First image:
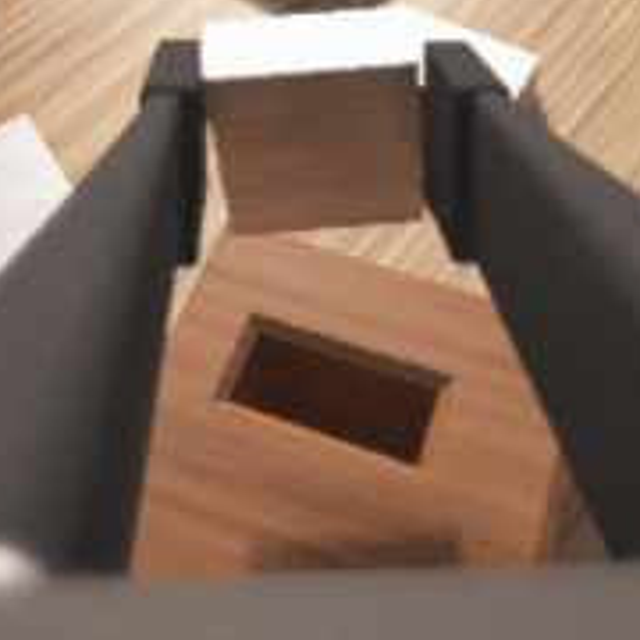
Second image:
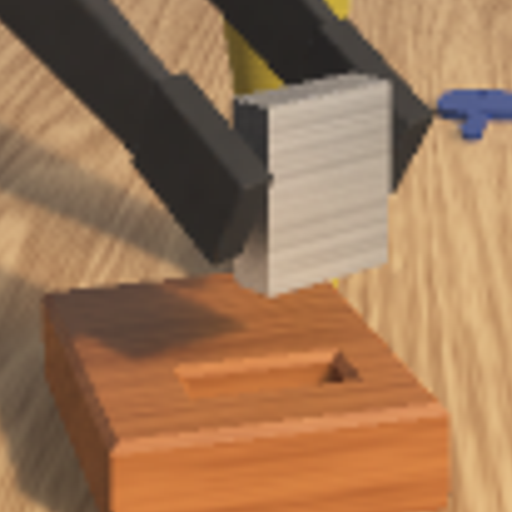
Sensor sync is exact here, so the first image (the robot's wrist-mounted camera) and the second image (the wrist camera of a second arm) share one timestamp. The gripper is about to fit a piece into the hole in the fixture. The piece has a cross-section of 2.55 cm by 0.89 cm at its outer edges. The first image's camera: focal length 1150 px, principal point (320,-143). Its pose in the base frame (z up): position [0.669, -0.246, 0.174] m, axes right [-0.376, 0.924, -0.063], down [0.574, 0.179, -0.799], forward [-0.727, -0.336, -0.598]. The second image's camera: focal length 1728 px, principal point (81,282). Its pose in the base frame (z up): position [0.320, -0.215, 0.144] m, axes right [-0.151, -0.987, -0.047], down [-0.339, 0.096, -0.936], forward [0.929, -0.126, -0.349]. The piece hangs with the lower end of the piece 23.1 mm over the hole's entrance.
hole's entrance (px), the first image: (332,389)
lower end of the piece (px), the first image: (326,201)
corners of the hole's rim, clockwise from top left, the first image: (256,325), (440,384), (416,461), (225,394)
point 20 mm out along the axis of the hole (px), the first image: (323,307)
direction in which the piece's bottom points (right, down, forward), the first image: [0.07, 0.79, 0.61]
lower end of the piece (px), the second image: (312,273)
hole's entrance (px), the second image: (266,373)
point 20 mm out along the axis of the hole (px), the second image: (265,267)
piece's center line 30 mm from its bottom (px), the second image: (312,97)
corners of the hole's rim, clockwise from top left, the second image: (183,370), (331,353), (350,376), (197,394)
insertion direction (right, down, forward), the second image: [0.05, 0.94, 0.35]
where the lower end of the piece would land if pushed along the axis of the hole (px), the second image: (312,400)
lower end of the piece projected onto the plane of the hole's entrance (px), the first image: (335,298)
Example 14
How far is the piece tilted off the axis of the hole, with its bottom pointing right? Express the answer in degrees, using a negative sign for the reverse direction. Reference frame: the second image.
0.0
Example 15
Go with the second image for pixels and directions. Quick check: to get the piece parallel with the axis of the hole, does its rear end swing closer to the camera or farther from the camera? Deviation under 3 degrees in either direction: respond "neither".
neither
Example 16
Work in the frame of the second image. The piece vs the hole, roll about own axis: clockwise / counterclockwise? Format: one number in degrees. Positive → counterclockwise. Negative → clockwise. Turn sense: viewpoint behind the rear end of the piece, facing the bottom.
+23.2
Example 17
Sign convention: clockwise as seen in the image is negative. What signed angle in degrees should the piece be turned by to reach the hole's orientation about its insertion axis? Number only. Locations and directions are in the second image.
-23.2
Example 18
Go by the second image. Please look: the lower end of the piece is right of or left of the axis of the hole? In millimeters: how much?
right, 7.9 mm
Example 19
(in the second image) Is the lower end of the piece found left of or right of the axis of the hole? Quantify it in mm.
right, 7.9 mm
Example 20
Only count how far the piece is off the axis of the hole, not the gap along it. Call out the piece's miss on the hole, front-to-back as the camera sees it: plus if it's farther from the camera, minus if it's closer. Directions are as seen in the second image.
-11.4 mm
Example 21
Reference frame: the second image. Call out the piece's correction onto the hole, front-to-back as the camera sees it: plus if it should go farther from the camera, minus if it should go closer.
+11.4 mm
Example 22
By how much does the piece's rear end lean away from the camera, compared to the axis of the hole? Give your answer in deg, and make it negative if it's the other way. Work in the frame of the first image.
-0.6
